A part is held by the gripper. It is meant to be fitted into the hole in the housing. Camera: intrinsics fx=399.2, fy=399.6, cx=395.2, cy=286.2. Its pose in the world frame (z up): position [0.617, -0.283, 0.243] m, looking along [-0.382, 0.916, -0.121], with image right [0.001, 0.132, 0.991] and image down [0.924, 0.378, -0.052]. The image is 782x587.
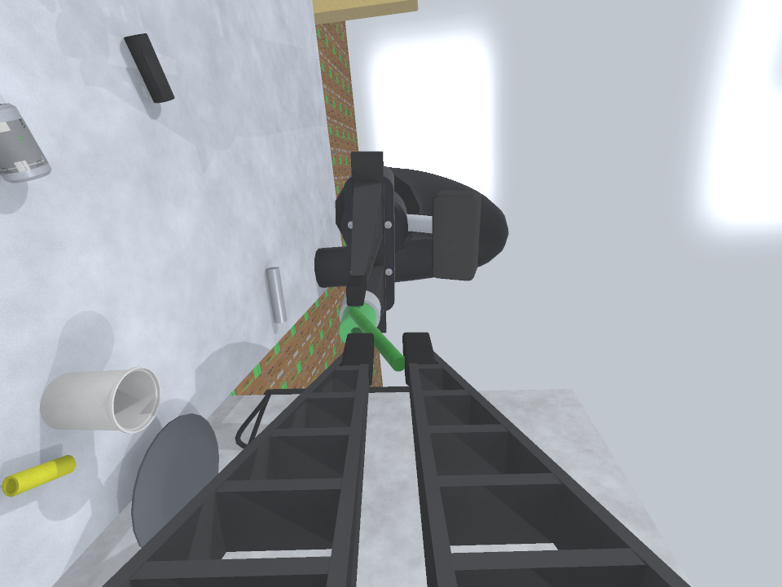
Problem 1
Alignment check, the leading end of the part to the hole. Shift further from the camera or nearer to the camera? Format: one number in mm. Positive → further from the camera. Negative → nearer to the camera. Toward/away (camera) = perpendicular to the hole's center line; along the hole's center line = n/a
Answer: 10.1
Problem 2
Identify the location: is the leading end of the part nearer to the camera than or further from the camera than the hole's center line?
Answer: nearer
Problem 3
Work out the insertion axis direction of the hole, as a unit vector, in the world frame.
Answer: [-0.72, 0.69, -0.09]
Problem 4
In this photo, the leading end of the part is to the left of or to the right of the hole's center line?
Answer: left
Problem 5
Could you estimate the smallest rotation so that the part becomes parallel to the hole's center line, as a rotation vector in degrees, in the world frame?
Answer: [15, 16, 6]
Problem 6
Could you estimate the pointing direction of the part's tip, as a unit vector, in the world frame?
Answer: [-0.57, 0.69, -0.45]
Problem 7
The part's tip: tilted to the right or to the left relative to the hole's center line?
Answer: left
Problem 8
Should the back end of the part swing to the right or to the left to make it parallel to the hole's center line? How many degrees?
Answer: left, 19°
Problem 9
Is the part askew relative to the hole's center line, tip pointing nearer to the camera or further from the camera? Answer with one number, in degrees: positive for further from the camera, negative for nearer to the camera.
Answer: 13
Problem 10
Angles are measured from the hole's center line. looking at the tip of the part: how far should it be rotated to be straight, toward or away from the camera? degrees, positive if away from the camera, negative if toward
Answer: -13°
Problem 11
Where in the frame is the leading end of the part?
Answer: (354, 312)
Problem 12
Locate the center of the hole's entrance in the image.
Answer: (356, 332)
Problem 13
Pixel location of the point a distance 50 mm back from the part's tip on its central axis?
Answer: (398, 362)
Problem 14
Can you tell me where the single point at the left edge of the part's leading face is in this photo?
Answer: (349, 312)
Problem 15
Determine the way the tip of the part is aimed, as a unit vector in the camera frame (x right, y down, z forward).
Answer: [-0.36, -0.24, 0.90]
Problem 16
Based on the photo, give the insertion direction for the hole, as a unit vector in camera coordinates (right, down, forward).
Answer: [0.00, -0.40, 0.91]
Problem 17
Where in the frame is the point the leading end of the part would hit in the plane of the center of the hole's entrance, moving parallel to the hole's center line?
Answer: (355, 311)
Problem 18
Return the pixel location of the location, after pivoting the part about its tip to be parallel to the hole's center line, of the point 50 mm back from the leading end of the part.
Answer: (338, 389)
